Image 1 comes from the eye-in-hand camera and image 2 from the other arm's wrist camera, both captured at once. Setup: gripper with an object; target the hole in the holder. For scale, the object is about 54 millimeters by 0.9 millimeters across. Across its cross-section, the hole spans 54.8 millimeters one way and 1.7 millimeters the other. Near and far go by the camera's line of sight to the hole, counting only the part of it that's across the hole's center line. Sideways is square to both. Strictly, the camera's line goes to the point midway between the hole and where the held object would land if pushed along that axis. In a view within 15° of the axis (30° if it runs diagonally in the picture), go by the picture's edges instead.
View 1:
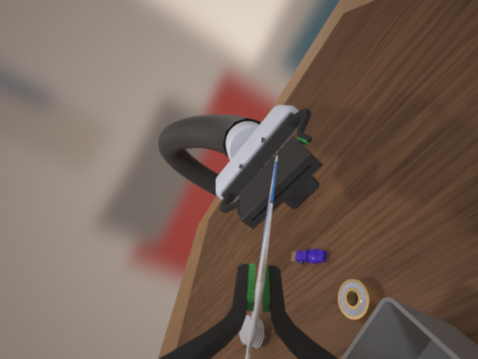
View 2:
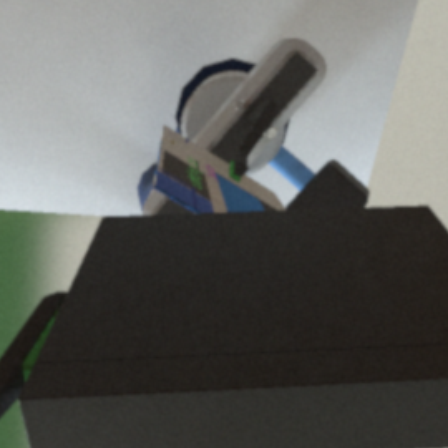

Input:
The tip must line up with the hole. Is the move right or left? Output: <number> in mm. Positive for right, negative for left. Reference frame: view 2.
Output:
2.9
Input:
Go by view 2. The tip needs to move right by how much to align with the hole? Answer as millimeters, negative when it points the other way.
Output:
2.9
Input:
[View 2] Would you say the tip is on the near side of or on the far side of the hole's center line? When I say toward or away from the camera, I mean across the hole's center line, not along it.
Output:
far side
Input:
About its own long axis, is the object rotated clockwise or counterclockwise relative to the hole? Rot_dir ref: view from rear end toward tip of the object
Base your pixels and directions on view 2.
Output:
counterclockwise
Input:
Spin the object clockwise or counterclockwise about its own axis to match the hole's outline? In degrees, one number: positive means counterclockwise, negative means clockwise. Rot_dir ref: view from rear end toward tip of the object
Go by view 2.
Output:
-36
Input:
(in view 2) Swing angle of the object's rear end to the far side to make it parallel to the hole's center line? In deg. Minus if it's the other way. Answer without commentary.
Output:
-11
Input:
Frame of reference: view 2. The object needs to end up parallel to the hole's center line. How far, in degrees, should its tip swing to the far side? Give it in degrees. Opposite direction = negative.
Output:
11
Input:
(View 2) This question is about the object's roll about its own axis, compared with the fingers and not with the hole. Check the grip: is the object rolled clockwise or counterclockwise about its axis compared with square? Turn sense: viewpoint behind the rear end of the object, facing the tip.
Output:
clockwise
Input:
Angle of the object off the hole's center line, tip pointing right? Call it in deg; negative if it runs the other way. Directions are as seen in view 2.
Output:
7
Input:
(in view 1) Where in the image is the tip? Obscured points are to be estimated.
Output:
[270, 197]
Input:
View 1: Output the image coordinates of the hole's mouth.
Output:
[279, 195]
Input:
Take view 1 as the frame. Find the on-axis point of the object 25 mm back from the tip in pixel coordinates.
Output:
[267, 220]
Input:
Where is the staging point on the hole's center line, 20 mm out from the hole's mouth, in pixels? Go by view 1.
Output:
[286, 212]
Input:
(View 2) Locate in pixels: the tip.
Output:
[255, 245]
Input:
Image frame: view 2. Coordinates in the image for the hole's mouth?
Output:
[267, 236]
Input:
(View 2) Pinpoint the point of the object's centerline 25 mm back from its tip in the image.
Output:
[240, 209]
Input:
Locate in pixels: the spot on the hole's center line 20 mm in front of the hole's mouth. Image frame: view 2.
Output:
[260, 189]
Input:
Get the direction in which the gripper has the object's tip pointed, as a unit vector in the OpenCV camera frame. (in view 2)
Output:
[0.15, 0.14, -0.98]
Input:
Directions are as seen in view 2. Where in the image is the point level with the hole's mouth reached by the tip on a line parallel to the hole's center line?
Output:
[257, 270]
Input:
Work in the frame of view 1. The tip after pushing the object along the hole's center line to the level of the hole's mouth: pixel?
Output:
[268, 190]
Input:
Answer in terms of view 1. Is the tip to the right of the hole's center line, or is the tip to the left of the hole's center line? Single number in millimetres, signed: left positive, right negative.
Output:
5.9
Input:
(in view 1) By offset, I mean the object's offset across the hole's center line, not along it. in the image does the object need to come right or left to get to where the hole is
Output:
right
